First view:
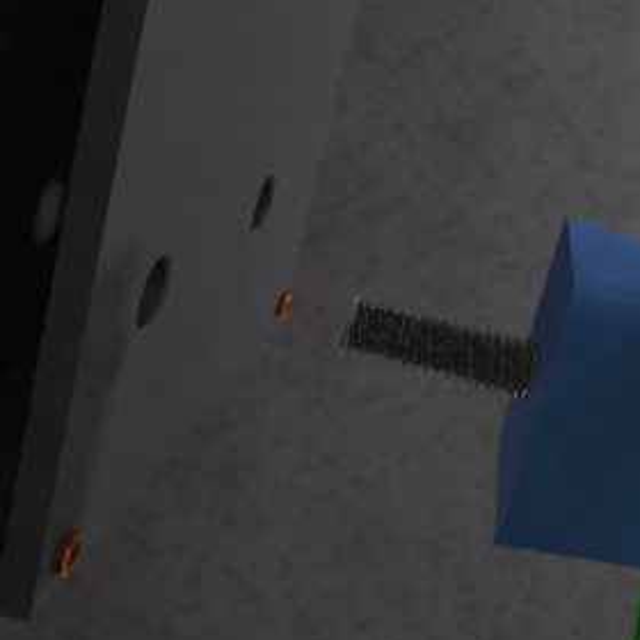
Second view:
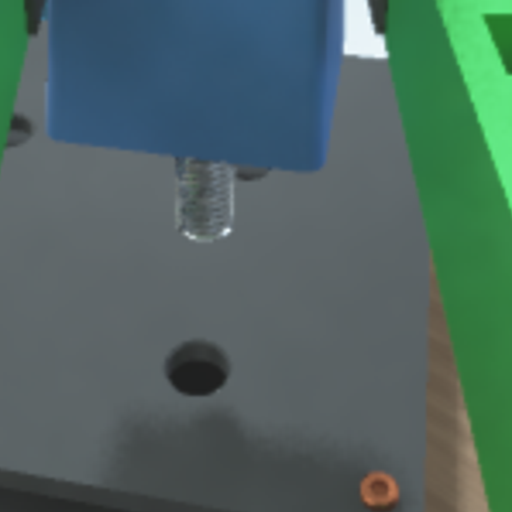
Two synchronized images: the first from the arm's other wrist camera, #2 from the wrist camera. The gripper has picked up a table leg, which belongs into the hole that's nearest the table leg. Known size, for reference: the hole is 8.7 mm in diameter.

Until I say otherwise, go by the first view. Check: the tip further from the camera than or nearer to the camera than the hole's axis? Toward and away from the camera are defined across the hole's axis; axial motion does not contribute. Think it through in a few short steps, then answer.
The first view: tip at (348,324), hole at (154,294)
The second view: tip at (204,223), hole at (197,367)
Let g be the gap along the axis, d the offset away from the first view's camera, and s the offset downward in the first view
s ≈ -2.9 mm
In the first view it looks 21.1 mm out along the axis: 0.97 g + 0.25 d = 21.1
In the second view it looks 1.0 mm across the axis (right is positive): 0.56 d + 0.83 s = 1.0
Solving: g = 20.2 mm, d = 6.1 mm
Final answer: Further
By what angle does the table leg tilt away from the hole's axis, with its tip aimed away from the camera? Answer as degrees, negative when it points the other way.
-4
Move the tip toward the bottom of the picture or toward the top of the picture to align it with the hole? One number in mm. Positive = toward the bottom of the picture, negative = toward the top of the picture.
2.9
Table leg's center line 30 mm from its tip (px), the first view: (589,385)
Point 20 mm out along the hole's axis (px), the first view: (332,345)
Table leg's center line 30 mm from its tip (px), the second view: (207,31)
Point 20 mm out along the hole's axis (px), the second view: (197,261)
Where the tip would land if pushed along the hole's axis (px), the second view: (204,328)
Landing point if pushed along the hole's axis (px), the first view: (176,274)
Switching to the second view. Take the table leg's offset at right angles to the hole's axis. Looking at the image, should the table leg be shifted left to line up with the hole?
Yes
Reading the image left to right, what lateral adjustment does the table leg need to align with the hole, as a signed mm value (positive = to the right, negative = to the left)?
-1.0 mm
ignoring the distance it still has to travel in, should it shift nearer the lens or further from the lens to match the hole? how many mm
nearer the lens, 6.8 mm
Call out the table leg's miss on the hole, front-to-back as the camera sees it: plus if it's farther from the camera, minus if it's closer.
+6.8 mm
